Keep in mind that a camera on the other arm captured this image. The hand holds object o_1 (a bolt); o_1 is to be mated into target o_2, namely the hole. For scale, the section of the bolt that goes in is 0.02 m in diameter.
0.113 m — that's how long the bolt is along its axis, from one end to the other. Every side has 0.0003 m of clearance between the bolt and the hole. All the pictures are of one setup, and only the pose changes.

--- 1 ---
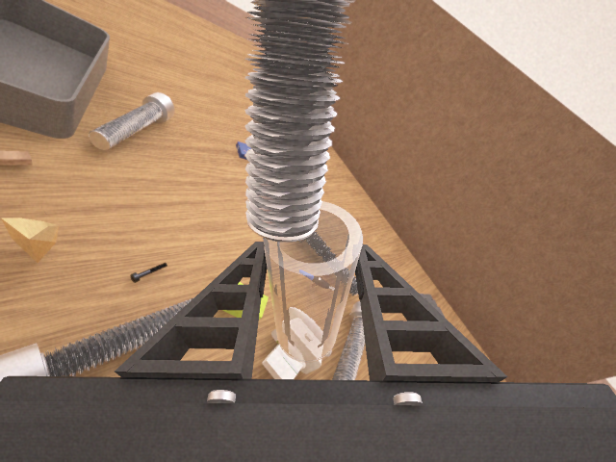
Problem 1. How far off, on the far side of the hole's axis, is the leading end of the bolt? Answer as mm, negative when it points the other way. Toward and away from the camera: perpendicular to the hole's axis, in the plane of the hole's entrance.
1
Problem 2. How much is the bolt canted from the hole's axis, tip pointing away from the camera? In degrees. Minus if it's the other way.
-14
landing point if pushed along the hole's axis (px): (283, 230)

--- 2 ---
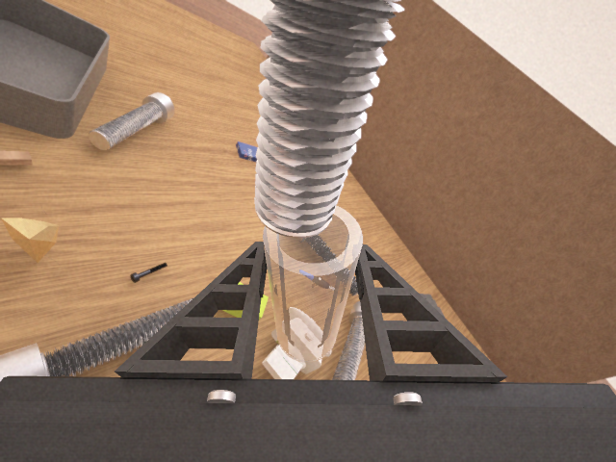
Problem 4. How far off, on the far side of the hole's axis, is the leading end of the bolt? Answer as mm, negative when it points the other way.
-1
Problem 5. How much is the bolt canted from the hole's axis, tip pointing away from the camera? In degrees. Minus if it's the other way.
-1
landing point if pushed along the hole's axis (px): (294, 236)

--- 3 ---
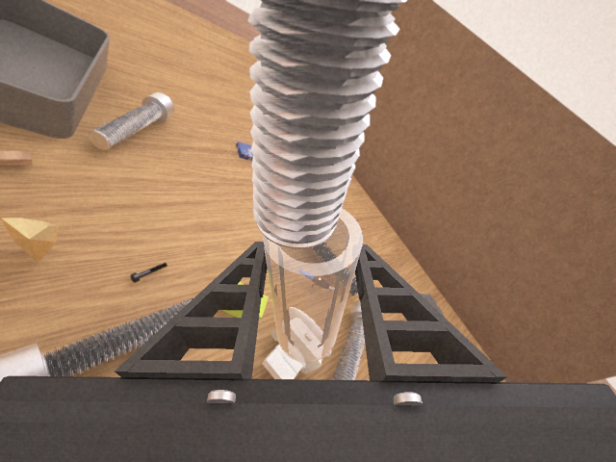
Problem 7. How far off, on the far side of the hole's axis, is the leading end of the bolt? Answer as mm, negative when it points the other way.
-5
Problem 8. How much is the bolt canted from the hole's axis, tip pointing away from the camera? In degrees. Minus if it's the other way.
1
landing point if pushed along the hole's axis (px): (295, 248)

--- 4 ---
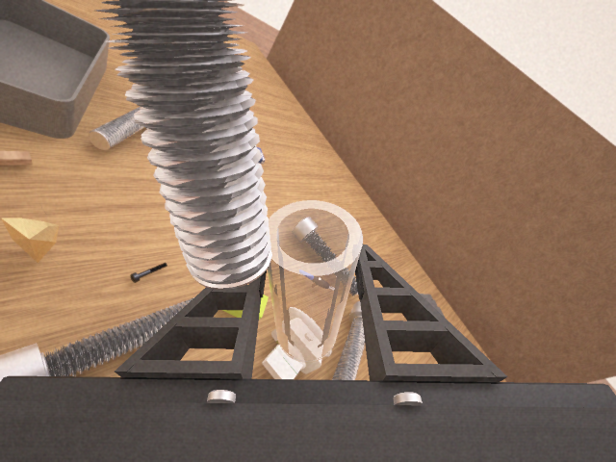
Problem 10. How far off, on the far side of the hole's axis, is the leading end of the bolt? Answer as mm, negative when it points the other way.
-9
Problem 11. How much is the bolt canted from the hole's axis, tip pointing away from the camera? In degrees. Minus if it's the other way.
-11
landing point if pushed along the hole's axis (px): (233, 266)

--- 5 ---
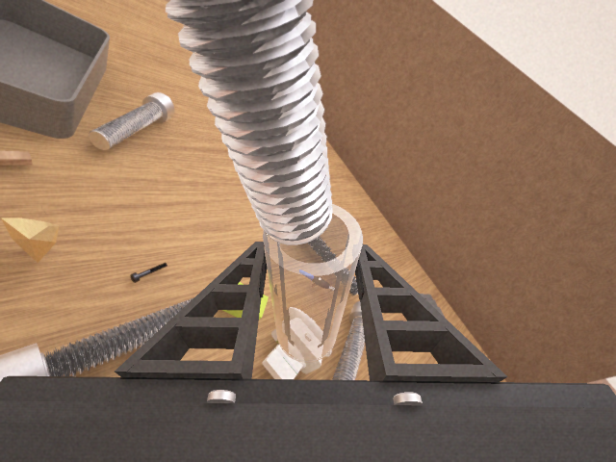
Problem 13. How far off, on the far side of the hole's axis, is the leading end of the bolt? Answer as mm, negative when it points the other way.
1
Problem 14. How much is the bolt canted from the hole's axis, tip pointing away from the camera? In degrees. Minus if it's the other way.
6
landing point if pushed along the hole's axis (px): (296, 229)

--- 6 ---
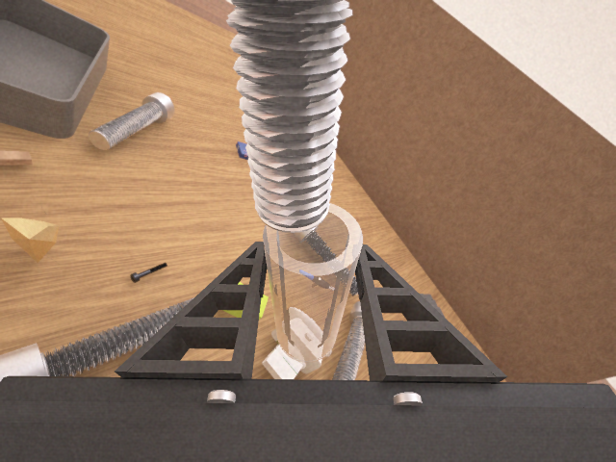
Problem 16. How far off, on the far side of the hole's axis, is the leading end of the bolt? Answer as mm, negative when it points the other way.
3
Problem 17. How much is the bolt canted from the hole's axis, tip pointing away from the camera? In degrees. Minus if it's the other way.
0
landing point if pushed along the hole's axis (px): (293, 225)

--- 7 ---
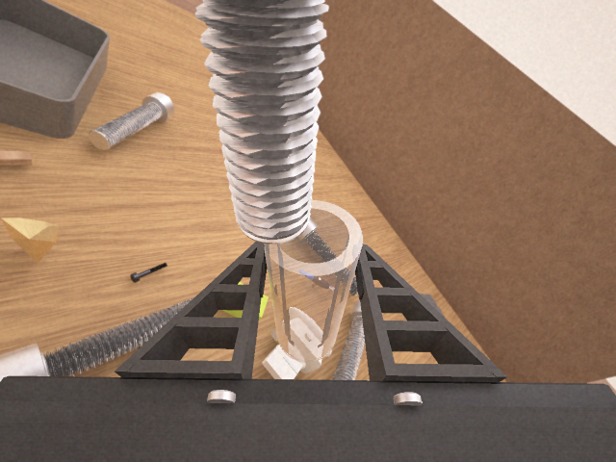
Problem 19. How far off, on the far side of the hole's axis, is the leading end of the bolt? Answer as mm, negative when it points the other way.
2
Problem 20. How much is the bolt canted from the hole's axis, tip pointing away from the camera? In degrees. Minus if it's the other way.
0
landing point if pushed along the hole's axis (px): (274, 229)

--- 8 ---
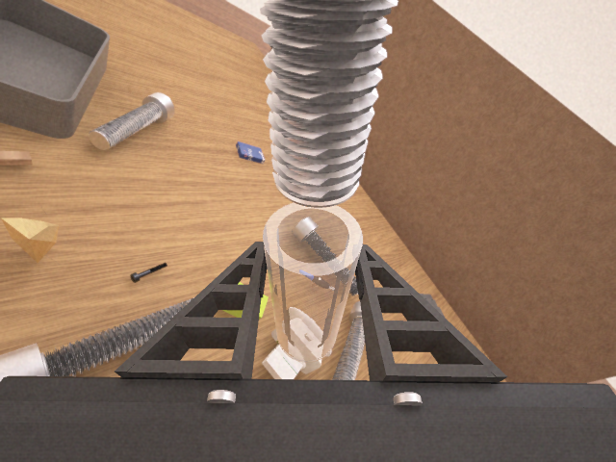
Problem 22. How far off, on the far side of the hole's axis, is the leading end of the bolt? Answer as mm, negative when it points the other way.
0
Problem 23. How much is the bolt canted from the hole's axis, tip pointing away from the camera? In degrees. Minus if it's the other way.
0
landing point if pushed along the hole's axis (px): (312, 233)
